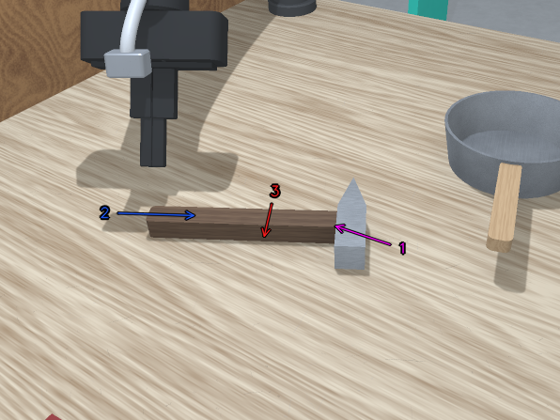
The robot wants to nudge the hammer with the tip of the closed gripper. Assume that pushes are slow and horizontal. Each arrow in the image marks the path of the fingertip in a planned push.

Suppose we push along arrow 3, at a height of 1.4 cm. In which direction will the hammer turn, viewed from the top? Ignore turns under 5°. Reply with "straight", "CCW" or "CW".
CCW
